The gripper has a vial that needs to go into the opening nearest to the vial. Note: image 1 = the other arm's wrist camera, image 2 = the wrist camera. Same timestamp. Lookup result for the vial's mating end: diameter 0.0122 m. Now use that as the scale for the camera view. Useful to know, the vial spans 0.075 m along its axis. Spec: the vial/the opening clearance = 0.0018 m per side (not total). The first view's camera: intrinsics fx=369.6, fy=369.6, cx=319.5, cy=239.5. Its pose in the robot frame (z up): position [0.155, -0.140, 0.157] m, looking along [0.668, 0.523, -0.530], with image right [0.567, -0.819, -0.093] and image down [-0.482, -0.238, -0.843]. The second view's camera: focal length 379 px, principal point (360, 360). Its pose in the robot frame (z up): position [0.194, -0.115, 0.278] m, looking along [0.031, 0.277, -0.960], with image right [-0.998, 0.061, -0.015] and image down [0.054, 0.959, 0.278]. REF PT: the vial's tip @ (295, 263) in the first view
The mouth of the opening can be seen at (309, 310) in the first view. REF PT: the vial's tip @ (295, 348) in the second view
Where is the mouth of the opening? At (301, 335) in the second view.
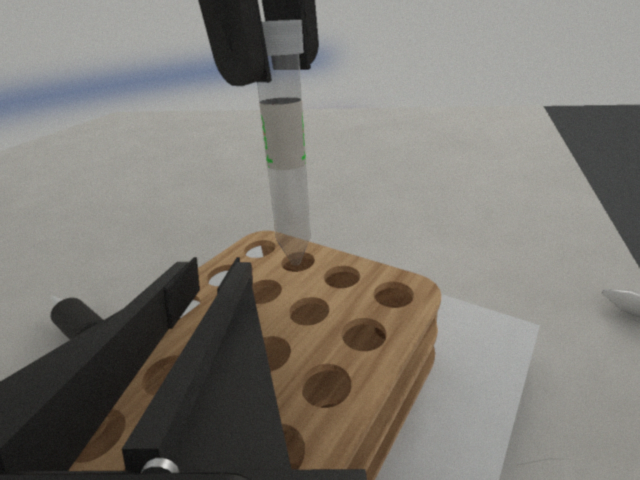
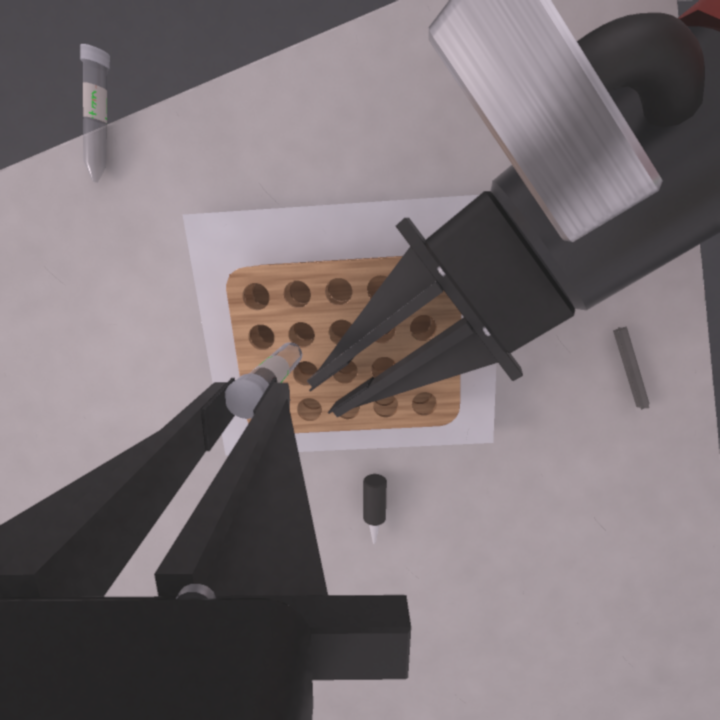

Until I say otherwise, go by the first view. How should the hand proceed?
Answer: Tilt the vial's back end 3 degrees left and 2 degrees to the near side, pivoting on its tip. Shift the vial 2.2 mm right and 1.8 mm to the near side. Then guide it straight in.
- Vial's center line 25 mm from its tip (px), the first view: (289, 198)
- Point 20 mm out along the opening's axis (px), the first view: (303, 269)
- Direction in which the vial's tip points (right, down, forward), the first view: [0.05, 0.87, 0.49]
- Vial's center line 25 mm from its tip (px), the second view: (283, 361)
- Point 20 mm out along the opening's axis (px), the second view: (295, 342)
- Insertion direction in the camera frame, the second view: [0.01, -0.28, 0.96]
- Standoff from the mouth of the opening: 21.8 mm
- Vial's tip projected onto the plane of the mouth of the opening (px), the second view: (302, 339)
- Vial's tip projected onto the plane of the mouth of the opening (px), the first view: (303, 308)
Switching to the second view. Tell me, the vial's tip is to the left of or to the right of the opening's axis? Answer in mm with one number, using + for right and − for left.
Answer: 0.3
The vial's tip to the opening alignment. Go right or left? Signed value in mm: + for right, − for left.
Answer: -0.3
